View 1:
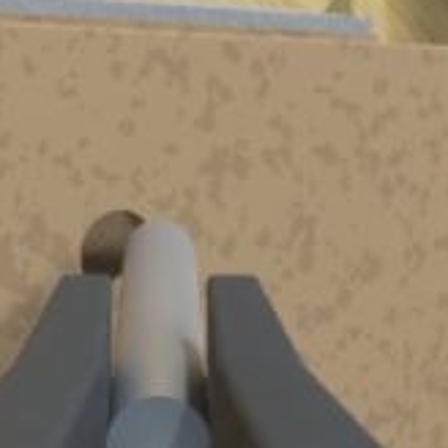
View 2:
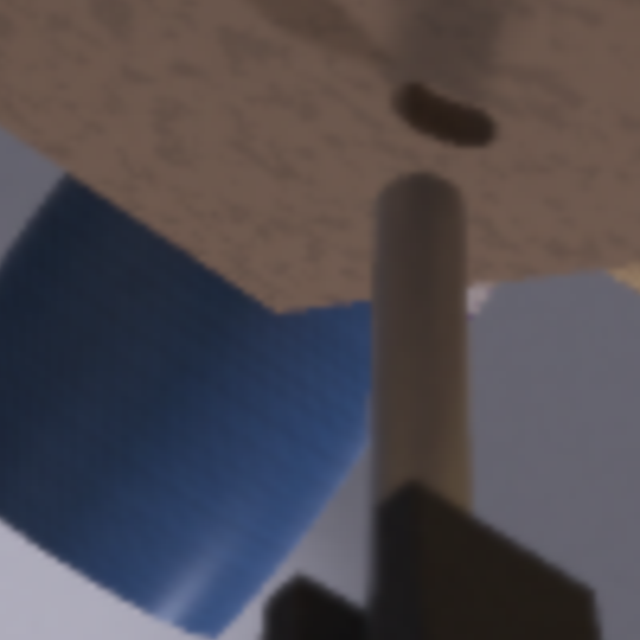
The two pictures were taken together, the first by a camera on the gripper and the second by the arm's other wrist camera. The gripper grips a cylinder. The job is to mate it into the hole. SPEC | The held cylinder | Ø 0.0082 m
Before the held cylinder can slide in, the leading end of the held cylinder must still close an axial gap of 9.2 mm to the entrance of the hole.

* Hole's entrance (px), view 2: x=442, y=115
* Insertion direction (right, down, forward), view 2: [0.35, -0.91, 0.24]

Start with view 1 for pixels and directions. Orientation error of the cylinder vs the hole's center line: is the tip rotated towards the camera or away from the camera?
Away
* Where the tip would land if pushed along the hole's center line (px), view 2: x=455, y=125
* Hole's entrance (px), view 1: x=117, y=252
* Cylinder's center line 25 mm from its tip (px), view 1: x=159, y=315

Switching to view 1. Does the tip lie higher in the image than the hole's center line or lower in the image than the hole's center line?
Higher
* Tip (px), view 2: x=420, y=210
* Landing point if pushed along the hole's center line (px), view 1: x=117, y=239
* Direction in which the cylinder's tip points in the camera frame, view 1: [0.01, -0.23, 0.97]
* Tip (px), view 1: x=159, y=254
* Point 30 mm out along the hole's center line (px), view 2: x=320, y=405

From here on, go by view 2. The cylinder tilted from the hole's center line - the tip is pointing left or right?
Left

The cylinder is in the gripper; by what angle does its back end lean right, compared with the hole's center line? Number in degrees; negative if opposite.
13
